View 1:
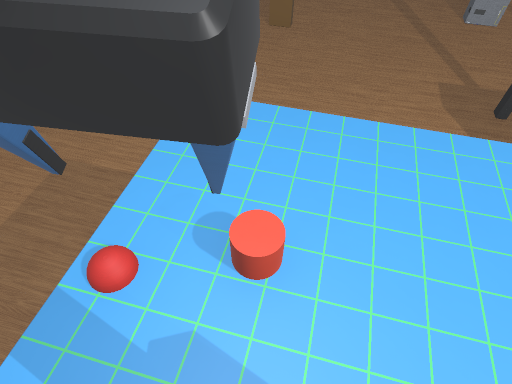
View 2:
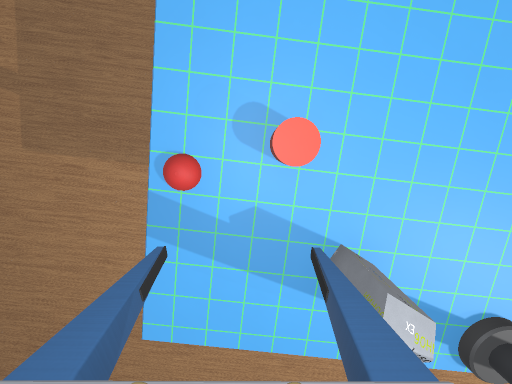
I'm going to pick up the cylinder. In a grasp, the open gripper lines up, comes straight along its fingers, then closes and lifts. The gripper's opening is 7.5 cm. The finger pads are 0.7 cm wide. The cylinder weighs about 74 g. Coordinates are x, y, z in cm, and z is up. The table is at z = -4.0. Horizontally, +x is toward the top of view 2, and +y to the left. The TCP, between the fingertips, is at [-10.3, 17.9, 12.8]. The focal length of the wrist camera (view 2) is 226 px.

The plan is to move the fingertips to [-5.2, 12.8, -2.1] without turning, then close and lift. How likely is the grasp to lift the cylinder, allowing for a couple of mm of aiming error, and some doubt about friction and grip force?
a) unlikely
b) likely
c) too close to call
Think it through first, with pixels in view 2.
Open fingertips: [259, 152] and [325, 153]
Their height above the table: 1.9 cm
Way in: clear.
The fingers overlap it by 2.4 cm from their tips.
Width at the pads: 4.6 cm
Once gripped, the pads press on it about 15° from head-on.
Weight: about 74 g
Center of mass: [293, 143]
The pads can hold that.
Answer: b

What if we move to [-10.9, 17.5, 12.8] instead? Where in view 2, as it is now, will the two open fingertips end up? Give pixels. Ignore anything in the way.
[174, 262] and [317, 263]

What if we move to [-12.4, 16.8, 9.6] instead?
[203, 259] and [313, 260]

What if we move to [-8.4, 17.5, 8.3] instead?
[196, 197] and [302, 198]

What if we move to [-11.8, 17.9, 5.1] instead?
[202, 229] and [288, 230]
